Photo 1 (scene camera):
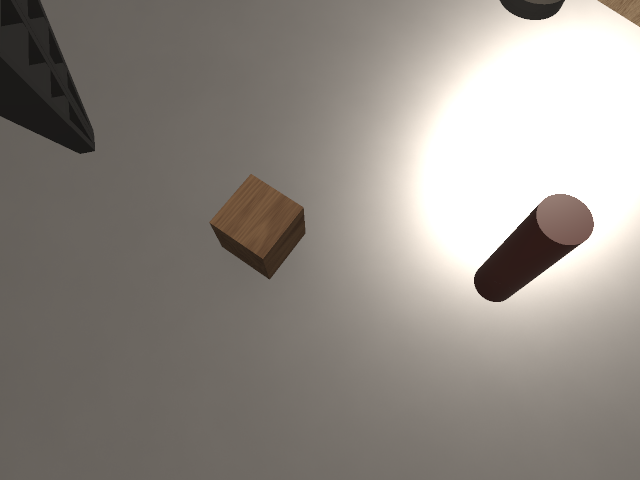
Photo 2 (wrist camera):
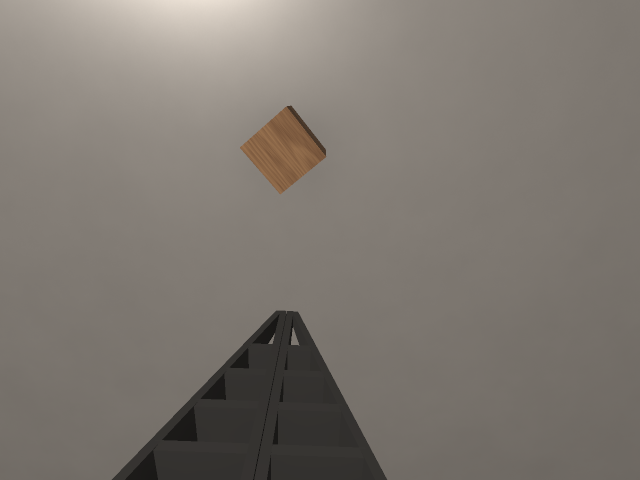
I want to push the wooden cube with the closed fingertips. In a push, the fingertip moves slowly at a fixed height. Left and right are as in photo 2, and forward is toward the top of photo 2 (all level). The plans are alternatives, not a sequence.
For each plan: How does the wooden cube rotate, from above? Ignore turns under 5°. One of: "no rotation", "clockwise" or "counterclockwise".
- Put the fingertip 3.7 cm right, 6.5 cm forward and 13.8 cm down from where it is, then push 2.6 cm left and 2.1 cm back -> clockwise
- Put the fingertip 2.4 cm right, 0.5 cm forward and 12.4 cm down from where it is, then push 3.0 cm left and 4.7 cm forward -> counterclockwise
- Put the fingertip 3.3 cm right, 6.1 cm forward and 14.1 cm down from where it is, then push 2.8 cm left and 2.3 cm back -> clockwise
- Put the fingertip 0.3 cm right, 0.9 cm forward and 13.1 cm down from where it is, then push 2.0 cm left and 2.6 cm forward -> clockwise
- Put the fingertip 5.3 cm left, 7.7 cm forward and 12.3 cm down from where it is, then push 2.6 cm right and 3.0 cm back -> counterclockwise
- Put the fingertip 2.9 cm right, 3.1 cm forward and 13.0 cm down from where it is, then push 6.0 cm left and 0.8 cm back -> clockwise
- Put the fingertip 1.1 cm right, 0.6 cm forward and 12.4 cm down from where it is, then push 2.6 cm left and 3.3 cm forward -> clockwise
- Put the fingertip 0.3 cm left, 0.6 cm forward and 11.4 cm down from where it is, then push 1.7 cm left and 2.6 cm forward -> clockwise
